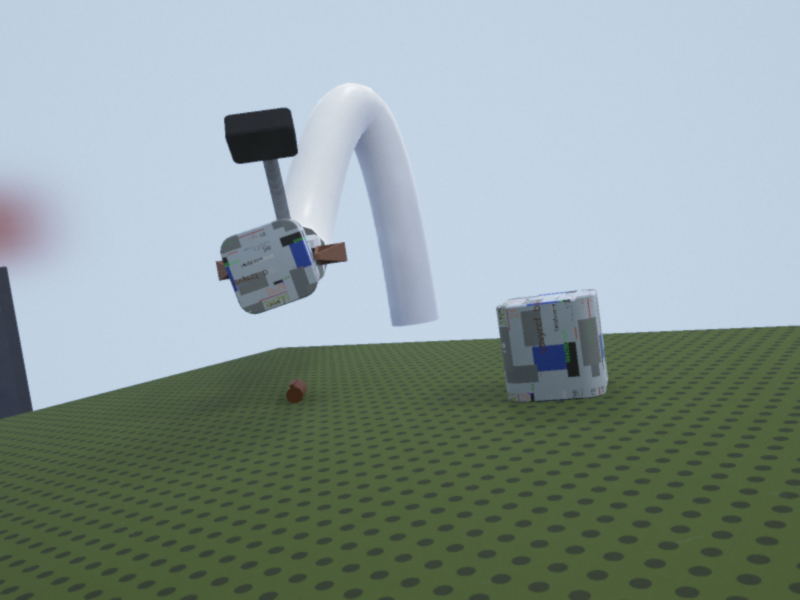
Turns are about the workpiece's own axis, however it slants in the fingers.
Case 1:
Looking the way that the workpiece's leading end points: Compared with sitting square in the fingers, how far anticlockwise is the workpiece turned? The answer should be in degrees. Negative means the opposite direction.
-11

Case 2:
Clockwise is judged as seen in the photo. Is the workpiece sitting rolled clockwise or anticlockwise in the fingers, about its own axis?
Anticlockwise
